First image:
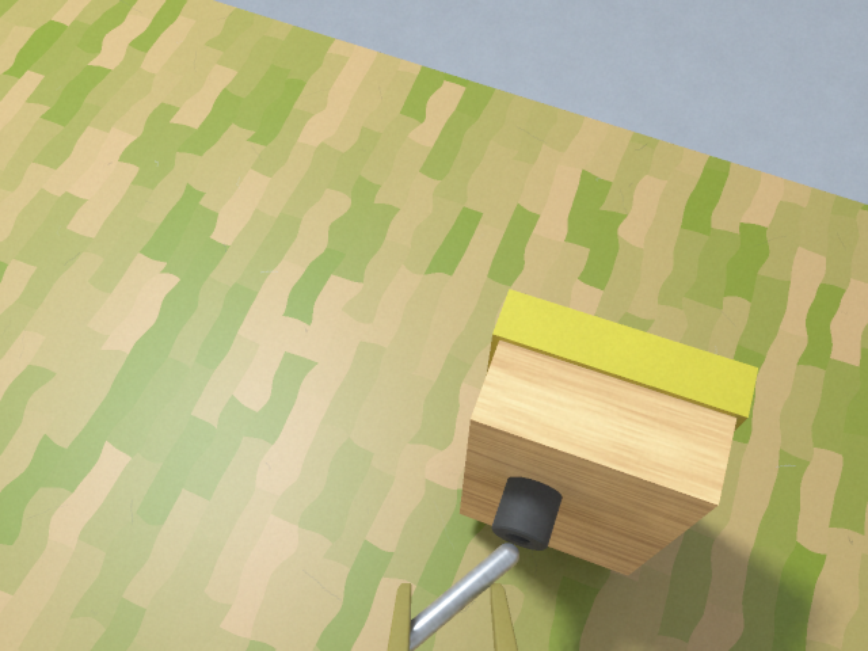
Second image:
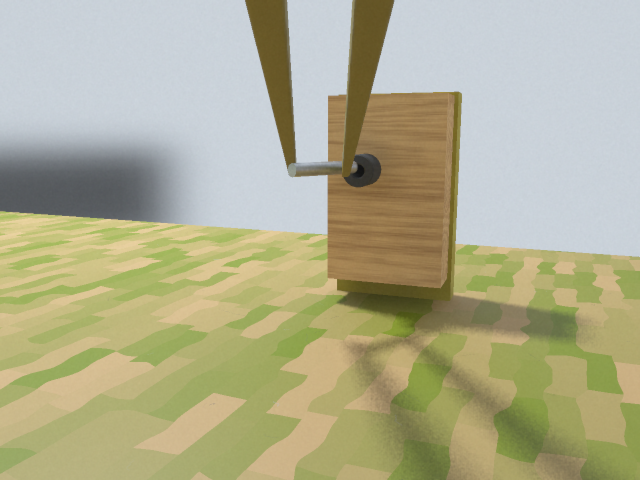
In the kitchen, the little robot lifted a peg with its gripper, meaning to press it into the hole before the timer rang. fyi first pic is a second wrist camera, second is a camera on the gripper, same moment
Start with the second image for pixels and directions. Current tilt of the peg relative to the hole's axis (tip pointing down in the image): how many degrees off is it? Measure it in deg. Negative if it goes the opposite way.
+5
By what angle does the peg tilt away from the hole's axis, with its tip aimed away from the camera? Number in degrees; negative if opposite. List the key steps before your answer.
If it were straight, the peg would be seen about 17° from end-on
It's seen about 48° from end-on
Its back end leans 48 - 17 = 31° farther from the camera, so its tip points closer to the camera
Answer: -31
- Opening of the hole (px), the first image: (518, 539)
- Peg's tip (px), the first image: (516, 547)
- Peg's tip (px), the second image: (356, 166)
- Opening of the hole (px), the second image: (357, 171)
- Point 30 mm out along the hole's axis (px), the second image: (330, 176)
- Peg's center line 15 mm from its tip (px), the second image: (323, 168)
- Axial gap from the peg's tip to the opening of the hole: 2.1 mm
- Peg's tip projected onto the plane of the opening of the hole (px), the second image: (357, 166)
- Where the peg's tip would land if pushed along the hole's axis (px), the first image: (519, 537)
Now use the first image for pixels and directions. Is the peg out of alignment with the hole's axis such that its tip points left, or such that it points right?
Right
